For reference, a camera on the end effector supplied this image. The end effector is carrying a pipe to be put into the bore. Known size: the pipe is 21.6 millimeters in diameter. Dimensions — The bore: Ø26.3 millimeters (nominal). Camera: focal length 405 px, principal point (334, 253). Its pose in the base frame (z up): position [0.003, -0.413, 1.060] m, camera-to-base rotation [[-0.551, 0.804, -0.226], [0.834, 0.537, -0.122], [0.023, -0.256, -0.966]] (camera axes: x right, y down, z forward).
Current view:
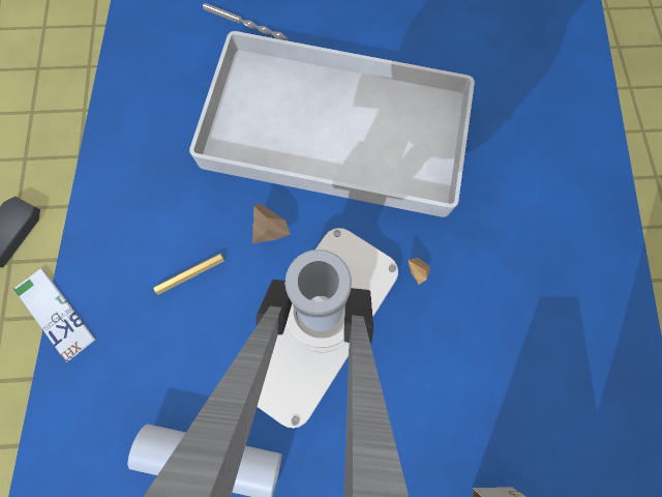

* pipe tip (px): (320, 309)
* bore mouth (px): (321, 308)
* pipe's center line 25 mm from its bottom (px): (319, 302)
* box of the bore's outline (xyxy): [295, 282, 348, 335]
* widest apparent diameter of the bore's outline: 53 px
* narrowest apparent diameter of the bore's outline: 52 px
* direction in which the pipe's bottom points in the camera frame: [-0.02, 0.26, 0.97]
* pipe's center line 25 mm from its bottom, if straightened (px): (319, 302)
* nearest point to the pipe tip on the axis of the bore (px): (321, 308)
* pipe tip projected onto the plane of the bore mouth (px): (320, 309)
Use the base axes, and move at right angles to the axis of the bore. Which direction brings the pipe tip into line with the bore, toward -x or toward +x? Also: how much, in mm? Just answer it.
0.6 mm -x
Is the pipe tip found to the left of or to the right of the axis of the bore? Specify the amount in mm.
0.7 mm left
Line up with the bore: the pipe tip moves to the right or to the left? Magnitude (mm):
0.7 mm right
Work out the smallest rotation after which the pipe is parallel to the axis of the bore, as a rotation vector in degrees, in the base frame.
[0, 0, 0]
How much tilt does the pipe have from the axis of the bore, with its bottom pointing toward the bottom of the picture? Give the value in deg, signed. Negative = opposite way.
0
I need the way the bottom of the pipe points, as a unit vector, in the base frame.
[0.00, 0.00, -1.00]
